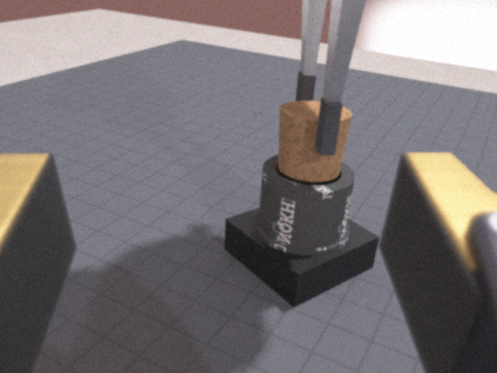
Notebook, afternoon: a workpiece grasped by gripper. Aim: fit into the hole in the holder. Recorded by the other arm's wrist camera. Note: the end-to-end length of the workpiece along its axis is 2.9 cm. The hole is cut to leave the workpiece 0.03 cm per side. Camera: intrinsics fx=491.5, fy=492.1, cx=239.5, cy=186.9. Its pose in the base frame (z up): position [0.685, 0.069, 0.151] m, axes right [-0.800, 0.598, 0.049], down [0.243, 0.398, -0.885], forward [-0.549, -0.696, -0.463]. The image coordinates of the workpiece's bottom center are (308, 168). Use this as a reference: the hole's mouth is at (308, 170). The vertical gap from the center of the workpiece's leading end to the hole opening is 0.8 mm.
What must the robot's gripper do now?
Tilt the workpiece's upper end 2° toward the viewer, pivoting on its bottom. Then push it straight in.
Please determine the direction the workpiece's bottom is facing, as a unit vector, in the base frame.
[0.03, 0.03, -1.00]
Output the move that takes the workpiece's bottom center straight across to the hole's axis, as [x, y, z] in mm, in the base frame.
[0.0, 0.1, 0.0]
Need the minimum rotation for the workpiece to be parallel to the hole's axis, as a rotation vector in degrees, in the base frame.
[-2, 2, 0]
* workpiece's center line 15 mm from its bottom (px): (312, 139)
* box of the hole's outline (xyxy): [275, 157, 341, 185]
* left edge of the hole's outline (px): (275, 166)
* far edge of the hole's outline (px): (310, 157)
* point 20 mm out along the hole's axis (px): (313, 131)
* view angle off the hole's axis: 65°
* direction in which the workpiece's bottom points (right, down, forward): [-0.05, 0.90, 0.43]
